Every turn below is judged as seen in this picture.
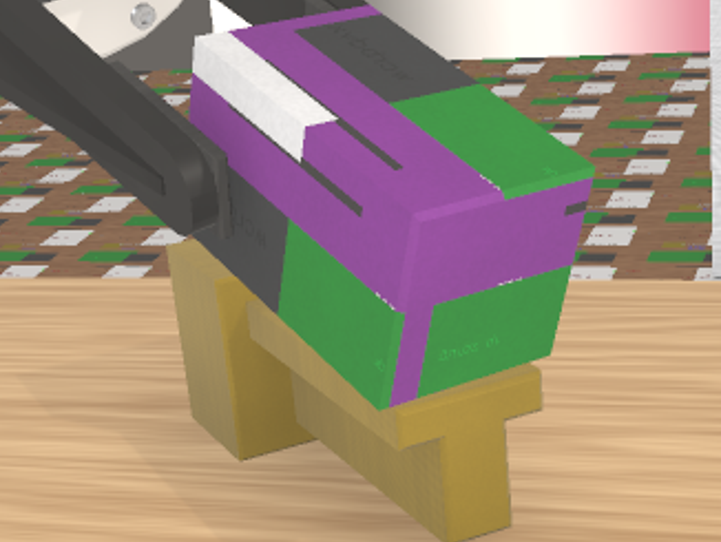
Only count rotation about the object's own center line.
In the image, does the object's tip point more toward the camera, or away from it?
Toward
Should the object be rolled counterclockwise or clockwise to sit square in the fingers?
Counterclockwise
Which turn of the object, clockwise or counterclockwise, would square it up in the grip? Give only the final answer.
Counterclockwise
